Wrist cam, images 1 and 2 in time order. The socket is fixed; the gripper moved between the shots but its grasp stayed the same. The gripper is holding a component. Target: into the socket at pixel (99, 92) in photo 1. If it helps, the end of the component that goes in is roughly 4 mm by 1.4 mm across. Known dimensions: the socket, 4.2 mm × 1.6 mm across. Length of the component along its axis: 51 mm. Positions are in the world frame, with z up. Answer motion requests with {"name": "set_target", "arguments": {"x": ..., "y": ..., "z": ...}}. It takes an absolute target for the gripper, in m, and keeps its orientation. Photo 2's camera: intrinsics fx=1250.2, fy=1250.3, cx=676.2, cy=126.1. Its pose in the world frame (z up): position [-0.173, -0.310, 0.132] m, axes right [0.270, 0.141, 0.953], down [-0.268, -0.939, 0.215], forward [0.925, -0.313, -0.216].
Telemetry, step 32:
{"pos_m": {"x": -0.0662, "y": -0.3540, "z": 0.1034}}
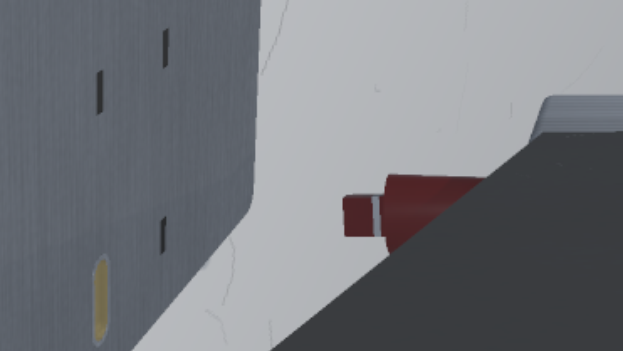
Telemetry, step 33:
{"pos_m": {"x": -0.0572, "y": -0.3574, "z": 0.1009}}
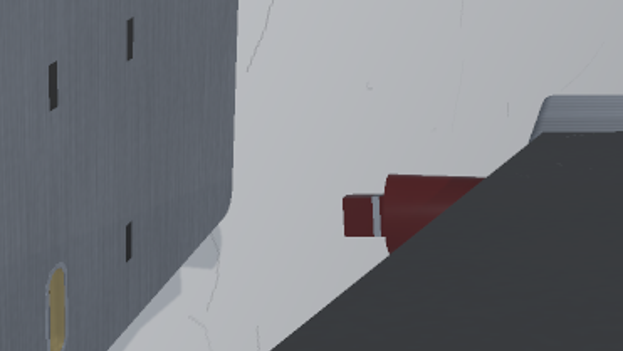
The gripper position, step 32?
{"x": -0.0662, "y": -0.3540, "z": 0.1034}

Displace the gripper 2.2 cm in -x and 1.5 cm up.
{"name": "set_target", "arguments": {"x": -0.0792, "y": -0.3574, "z": 0.1159}}
